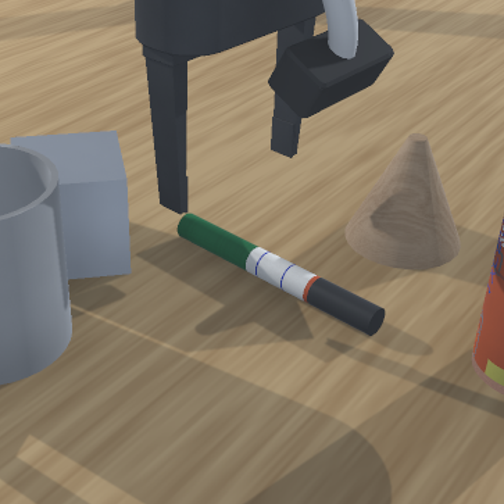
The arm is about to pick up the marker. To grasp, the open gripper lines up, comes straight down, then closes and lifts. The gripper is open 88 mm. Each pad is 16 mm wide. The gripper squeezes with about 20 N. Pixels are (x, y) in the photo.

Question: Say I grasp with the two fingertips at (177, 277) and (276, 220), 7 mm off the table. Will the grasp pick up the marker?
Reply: Yes
